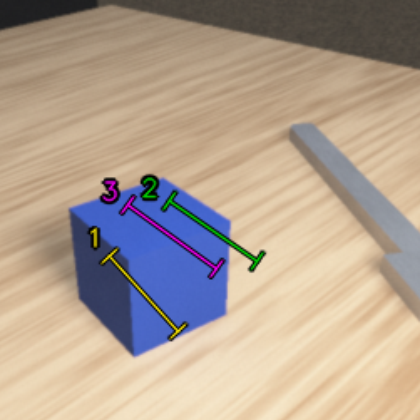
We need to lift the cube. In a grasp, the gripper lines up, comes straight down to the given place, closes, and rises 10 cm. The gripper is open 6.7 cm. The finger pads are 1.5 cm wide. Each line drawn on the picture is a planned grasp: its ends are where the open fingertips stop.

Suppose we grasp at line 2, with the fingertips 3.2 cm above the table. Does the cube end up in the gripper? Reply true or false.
false
